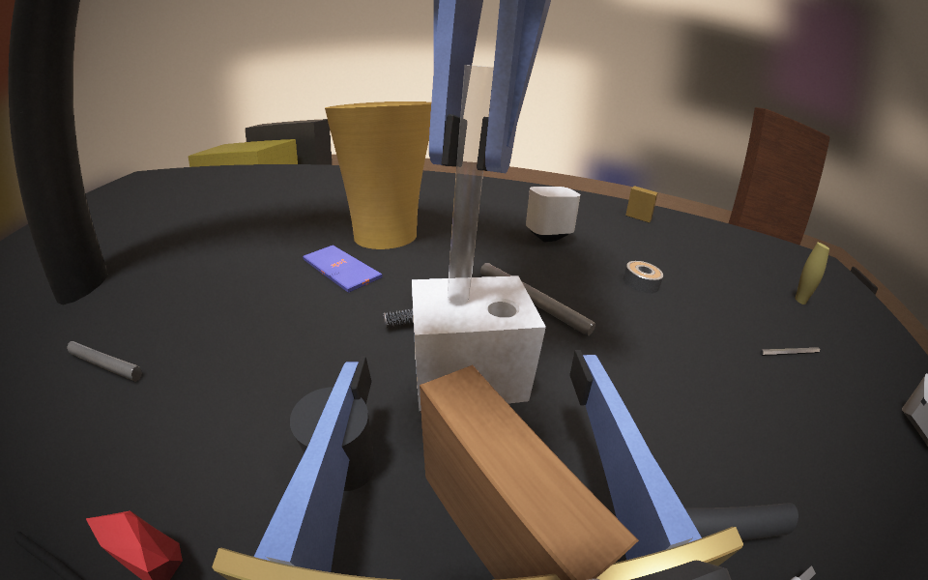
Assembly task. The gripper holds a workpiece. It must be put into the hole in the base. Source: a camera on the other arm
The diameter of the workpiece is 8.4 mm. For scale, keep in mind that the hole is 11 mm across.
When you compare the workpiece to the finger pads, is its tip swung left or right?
left

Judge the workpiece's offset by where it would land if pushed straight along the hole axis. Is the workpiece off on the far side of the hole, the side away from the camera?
Yes

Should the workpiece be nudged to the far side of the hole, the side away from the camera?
No

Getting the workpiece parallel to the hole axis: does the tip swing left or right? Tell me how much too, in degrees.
right, 3°

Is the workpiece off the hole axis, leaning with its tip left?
yes

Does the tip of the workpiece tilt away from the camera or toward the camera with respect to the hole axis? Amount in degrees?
away, 4°

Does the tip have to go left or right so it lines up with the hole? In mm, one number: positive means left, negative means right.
-17

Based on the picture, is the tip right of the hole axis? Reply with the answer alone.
no
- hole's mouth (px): (502, 307)
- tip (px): (458, 298)
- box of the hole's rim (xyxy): [487, 299, 516, 316]
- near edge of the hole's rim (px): (502, 316)
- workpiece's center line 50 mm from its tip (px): (469, 170)
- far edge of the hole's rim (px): (502, 299)
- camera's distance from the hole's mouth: 13.7 cm
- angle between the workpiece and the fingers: 16°
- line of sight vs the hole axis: 56°

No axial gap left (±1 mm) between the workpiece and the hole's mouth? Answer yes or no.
yes
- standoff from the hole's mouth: 1 mm
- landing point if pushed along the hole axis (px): (457, 300)
